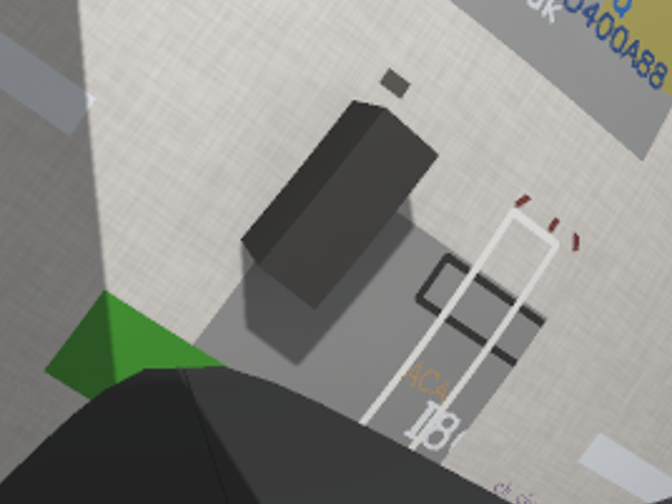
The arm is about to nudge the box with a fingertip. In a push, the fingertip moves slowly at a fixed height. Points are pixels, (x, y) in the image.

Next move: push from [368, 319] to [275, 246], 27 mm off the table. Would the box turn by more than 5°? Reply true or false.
true
